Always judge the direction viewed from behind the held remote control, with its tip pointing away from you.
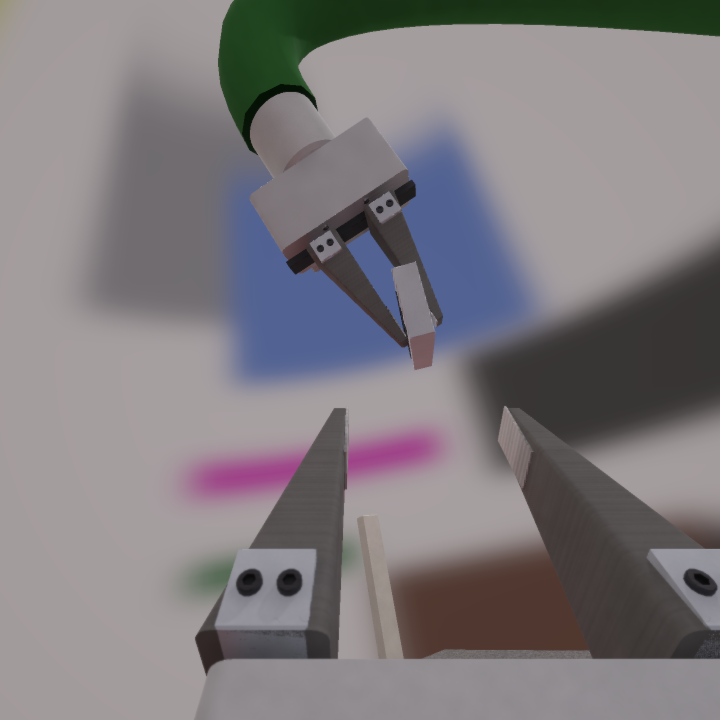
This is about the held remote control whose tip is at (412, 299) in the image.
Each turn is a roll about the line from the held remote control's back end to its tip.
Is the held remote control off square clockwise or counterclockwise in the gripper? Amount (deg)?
18° counterclockwise
